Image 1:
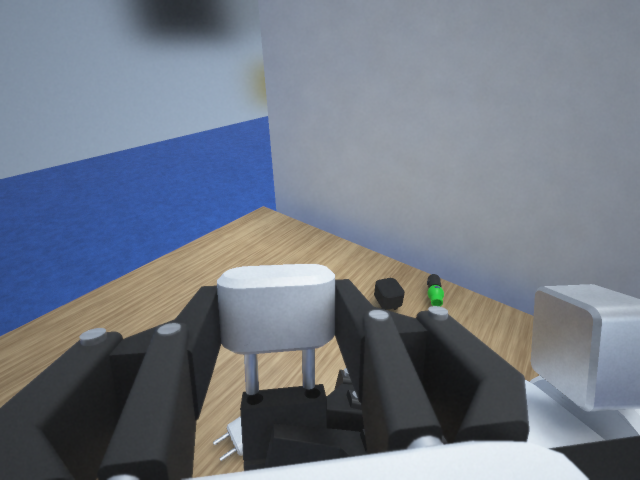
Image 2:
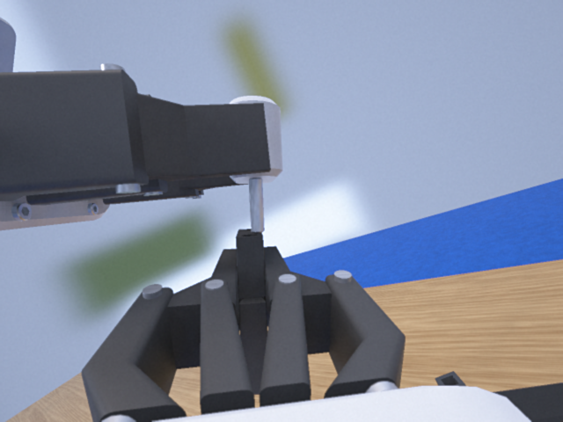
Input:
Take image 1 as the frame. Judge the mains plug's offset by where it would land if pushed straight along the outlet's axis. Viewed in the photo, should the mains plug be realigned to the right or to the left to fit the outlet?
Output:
Right

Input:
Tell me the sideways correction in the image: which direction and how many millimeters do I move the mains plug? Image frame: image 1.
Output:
Right, 0.9 mm

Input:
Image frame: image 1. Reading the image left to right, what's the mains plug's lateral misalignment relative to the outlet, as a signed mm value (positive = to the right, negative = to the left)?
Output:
-0.9 mm

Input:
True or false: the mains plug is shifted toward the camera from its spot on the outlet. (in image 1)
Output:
False
